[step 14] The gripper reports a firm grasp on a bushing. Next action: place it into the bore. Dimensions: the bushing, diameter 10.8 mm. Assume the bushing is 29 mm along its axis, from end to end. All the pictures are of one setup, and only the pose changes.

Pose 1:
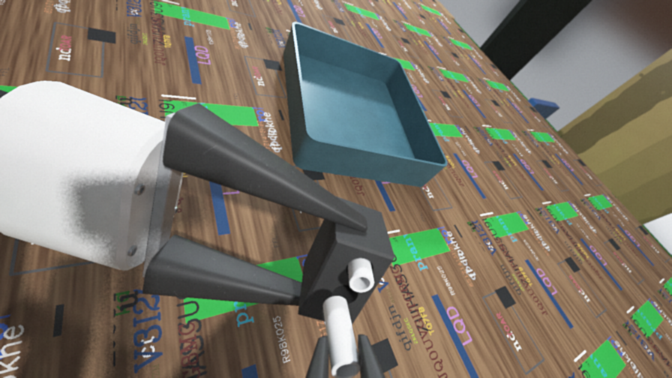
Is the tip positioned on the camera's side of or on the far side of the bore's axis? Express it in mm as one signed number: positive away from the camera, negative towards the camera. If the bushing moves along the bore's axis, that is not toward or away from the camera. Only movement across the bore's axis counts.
-6
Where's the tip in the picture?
(334, 304)
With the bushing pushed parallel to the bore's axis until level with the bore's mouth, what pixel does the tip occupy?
(334, 286)

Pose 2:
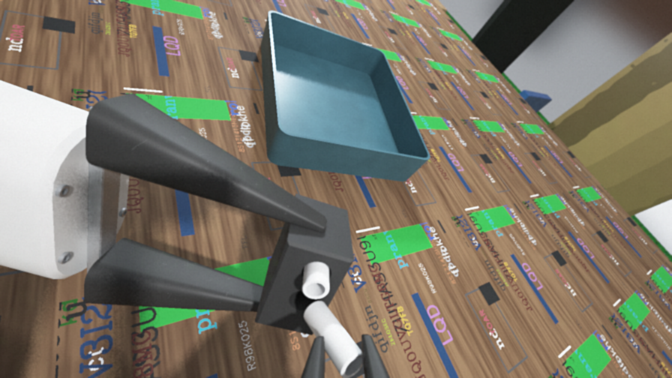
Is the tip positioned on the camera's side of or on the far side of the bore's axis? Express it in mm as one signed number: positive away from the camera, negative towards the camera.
0
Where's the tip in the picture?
(314, 311)
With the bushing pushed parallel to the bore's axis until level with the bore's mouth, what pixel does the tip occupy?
(315, 301)
